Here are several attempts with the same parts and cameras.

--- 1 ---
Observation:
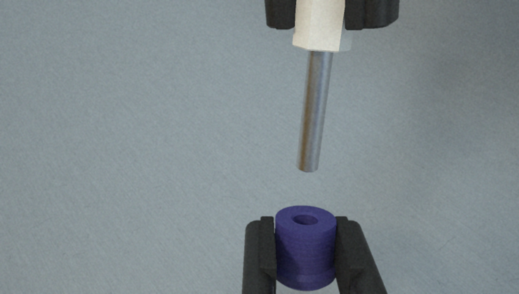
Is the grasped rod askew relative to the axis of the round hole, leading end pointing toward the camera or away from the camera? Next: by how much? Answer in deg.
Away, 6 deg
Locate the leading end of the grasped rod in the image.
(306, 168)
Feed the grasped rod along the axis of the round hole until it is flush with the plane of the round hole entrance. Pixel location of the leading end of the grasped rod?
(304, 219)

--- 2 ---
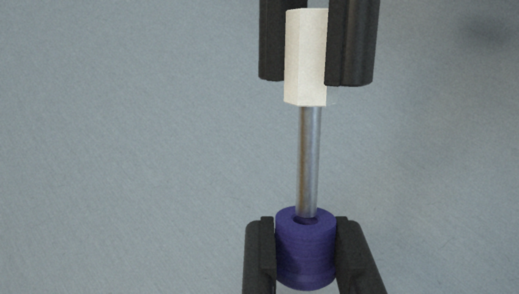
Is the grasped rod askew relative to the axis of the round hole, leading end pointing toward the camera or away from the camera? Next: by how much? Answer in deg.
0 deg
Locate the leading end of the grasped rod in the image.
(305, 214)
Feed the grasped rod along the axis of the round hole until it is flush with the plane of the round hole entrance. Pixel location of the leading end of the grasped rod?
(305, 218)

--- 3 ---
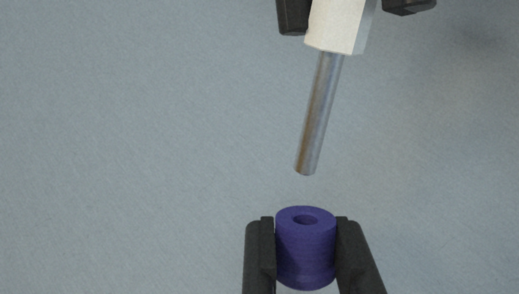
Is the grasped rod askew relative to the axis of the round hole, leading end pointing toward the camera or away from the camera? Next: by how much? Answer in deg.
Away, 6 deg
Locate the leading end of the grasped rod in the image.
(303, 170)
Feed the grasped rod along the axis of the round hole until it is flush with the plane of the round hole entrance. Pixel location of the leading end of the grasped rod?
(301, 224)
